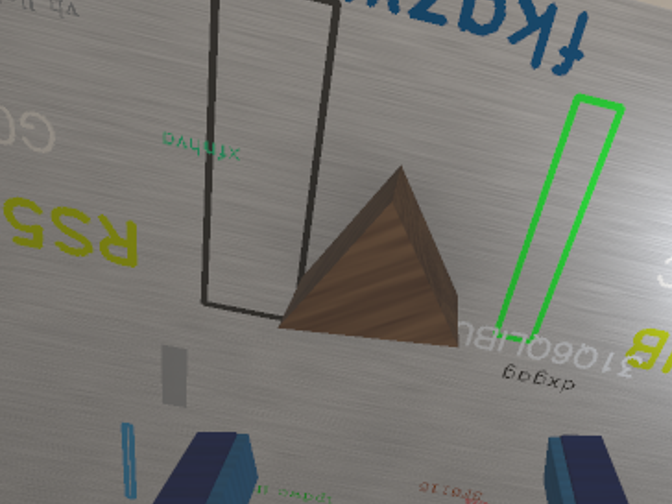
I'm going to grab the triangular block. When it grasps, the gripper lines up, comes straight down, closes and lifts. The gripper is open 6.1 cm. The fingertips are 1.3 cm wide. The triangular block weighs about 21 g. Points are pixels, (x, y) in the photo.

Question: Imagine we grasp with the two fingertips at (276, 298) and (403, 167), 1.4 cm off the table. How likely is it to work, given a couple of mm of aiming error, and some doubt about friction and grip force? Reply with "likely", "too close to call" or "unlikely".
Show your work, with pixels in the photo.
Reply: Way in: clear.
The fingers overlap it by 1.6 cm from their tips.
Width at the pads: 5.3 cm
Once gripped, the pads press on it head-on.
Weight: about 21 g
Center of mass: (381, 270), 1.4 cm horizontally from the middle of where it's gripped
The pads can hold that.
Answer: likely
